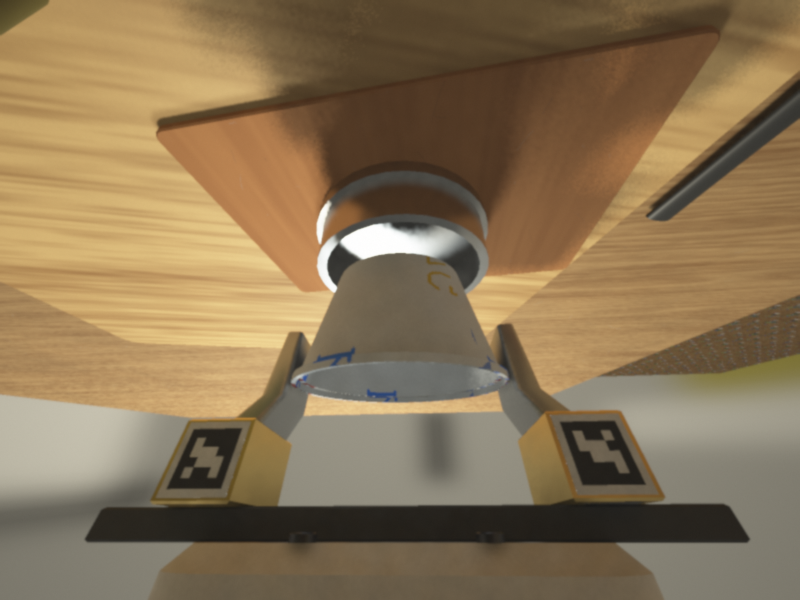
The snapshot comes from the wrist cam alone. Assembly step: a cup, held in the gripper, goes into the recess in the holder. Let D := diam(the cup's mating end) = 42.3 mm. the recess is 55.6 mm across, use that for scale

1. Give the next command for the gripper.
It's lined up and straight, so slide it straight in.
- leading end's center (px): [399, 288]
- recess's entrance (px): [403, 275]
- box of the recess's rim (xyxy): [326, 222, 479, 308]
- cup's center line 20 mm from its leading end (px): [400, 340]
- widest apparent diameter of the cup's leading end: 118 px
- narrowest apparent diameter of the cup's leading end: 61 px
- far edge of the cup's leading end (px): [400, 312]
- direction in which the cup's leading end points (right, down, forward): [-0.01, -0.89, 0.46]
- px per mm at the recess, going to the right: 2.7
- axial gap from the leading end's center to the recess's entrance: 5.5 mm
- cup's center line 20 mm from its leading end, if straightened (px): [400, 340]
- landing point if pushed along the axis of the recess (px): [399, 275]
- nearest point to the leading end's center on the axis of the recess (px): [403, 288]
